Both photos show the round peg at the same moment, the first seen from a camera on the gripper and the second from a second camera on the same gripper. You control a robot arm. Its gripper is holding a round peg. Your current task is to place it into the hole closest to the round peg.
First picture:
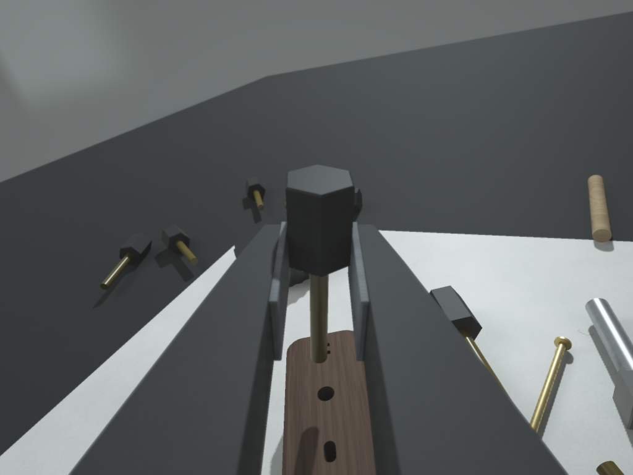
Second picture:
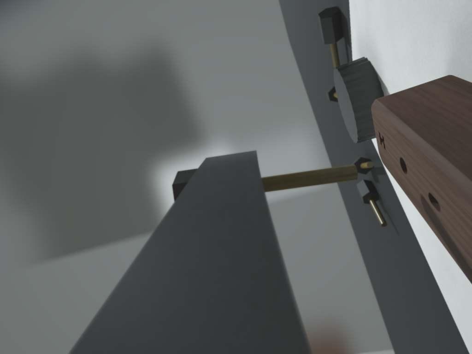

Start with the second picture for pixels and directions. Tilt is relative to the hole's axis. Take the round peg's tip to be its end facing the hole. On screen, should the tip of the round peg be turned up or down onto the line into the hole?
up
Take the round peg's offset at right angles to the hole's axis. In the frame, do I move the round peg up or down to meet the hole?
down
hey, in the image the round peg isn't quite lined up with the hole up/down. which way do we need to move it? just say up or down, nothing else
down
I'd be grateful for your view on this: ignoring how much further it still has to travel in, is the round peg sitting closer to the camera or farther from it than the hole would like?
farther
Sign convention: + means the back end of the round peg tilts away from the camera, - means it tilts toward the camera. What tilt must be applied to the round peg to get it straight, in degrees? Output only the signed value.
+10
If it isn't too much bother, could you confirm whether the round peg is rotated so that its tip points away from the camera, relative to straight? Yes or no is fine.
Yes
